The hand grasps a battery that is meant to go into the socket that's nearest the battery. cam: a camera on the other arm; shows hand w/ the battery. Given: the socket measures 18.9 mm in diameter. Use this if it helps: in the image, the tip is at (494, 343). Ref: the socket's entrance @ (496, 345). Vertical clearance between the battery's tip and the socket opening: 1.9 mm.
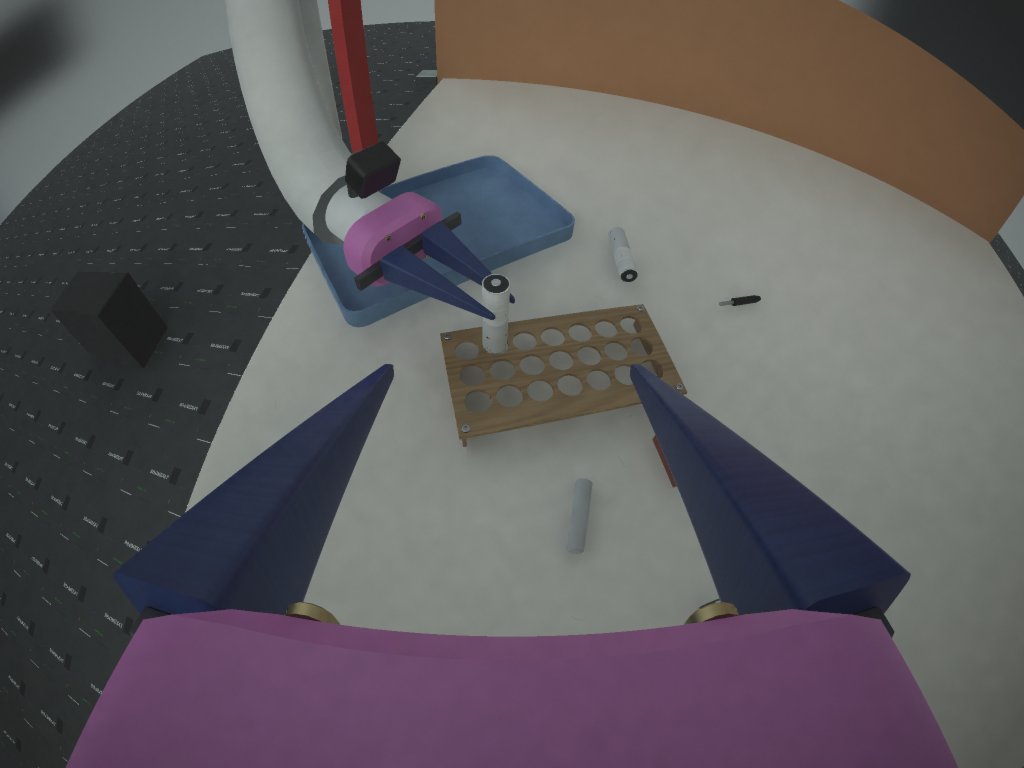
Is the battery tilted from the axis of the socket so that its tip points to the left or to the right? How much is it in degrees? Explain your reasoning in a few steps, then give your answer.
Tip at (494, 343)
50 mm back along its center line: (495, 299)
If it were straight, that would be at (495, 298)
The difference has a component of 0.1 px to the right
At about 1.51 px/mm, that's 0.1 / 1.51 = 0.1 mm
Its tail end leans asin(0.1 / 50) = 0° that way
So: 0°
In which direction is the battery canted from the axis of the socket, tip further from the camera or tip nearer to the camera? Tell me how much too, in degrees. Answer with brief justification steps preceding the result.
If it were straight, the battery would be seen about 38° from end-on
It's seen about 36° from end-on
Its tail end leans 38 - 36 = 2° nearer to the camera, so its tip points further from the camera
So: 2° further
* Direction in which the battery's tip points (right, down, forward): [-0.04, 0.52, 0.85]
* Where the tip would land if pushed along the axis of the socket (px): (494, 345)
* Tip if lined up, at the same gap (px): (496, 343)
